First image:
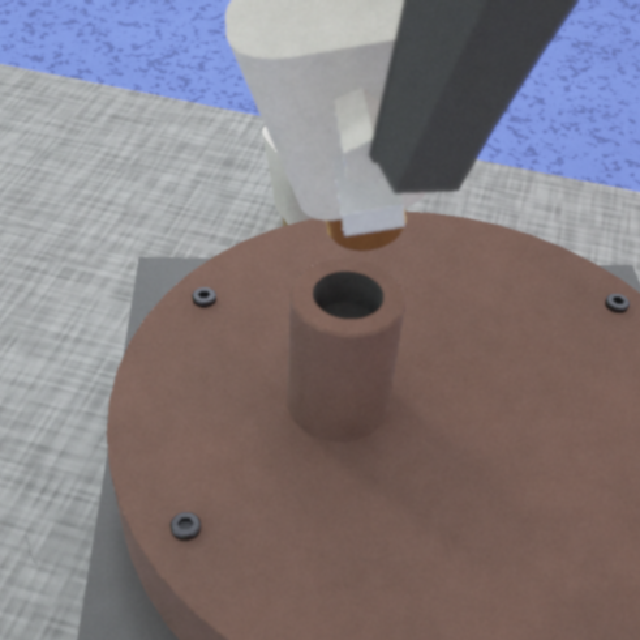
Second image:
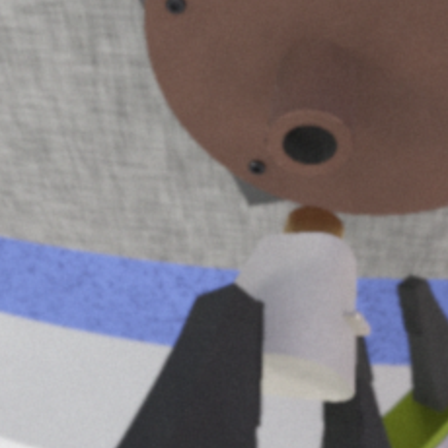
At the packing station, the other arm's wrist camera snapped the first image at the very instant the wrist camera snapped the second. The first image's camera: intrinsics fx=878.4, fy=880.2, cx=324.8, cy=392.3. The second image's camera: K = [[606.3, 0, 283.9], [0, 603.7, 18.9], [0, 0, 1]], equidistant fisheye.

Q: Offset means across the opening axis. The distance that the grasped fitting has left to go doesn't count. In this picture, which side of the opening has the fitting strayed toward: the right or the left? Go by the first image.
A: It has strayed toward the right.
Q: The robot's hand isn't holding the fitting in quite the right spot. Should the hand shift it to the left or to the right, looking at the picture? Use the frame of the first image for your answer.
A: It should shift it to the left.
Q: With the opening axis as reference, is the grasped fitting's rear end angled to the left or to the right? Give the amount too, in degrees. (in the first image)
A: 10° left
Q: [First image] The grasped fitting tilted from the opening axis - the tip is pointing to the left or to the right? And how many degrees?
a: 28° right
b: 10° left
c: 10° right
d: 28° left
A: c
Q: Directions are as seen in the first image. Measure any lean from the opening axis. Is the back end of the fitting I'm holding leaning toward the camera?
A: Yes.
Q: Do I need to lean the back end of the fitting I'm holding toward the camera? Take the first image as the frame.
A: No.
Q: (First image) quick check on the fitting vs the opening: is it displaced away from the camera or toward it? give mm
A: toward the camera, 4.5 mm
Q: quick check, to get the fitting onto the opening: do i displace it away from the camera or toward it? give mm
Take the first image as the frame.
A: away from the camera, 4.5 mm
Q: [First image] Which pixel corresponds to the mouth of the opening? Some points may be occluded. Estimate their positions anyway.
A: (348, 294)
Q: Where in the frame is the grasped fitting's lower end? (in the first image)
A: (366, 225)
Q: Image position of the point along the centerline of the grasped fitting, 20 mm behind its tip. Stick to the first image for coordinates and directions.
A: (351, 98)
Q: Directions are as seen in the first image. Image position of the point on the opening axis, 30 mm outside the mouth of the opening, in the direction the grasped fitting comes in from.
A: (364, 125)
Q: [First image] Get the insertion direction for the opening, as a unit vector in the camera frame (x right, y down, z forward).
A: [-0.05, 0.66, 0.75]
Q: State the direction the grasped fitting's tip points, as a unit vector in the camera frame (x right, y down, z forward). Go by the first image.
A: [0.13, 0.63, 0.76]
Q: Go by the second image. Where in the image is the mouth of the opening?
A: (309, 145)
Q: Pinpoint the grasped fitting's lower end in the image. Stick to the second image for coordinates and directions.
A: (316, 223)
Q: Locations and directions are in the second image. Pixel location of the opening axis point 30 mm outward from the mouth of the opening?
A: (297, 264)
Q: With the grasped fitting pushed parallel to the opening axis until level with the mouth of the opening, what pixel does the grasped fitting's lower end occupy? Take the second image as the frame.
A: (321, 160)
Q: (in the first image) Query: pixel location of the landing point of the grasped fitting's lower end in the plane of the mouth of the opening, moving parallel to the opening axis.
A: (356, 315)
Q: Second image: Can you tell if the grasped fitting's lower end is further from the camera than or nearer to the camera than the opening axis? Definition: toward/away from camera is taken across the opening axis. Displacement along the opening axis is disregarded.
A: further
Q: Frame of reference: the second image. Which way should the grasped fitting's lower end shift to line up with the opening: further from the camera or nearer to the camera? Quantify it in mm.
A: 4.0 mm nearer
